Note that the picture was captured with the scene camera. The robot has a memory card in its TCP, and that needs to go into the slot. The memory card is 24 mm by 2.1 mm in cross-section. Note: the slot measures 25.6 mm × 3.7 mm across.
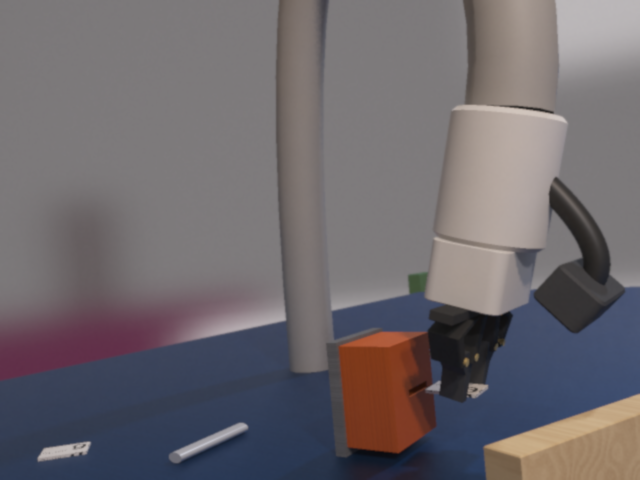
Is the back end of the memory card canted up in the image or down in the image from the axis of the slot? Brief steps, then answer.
Leading end at (432, 386)
30 mm back along its center line: (478, 391)
If it were straight, that would be at (478, 388)
The difference has a component of 2.2 px down in the image
At about 1.69 px/mm, that's 2.2 / 1.69 = 1.3 mm
Its back end leans asin(1.3 / 30) = 2° that way, so its leading end points up in the image
Answer: Down

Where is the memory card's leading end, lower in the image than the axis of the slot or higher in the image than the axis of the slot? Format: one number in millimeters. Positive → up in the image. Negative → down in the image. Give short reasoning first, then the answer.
Leading end at (432, 386), slot at (418, 388)
Gap along the axis ≈ 7.1 mm
Pushed straight in, it lands at (422, 386)
Its miss has a component of 2.7 px up in the image
Scale that way ≈ 1.62 px/mm
Offset = 2.7 / 1.62 = 1.7 mm
Answer: 1.7

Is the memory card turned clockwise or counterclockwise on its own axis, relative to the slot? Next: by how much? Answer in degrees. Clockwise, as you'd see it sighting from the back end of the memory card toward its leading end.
0 deg

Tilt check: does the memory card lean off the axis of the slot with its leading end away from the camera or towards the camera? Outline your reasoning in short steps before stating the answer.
Leading end at (432, 386)
30 mm back along its center line: (478, 391)
If it were straight, that would be at (478, 388)
The difference has a component of 0.9 px away from the camera
At about 0.6 px/mm, that's 0.9 / 0.6 = 1.5 mm
Its back end leans asin(1.5 / 30) = 3° that way, so its leading end points towards the camera
Answer: Towards

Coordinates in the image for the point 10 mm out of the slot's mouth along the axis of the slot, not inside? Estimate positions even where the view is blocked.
(432, 389)

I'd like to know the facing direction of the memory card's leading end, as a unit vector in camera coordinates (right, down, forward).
[-0.85, 0.03, 0.52]

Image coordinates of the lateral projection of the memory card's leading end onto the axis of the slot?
(428, 389)
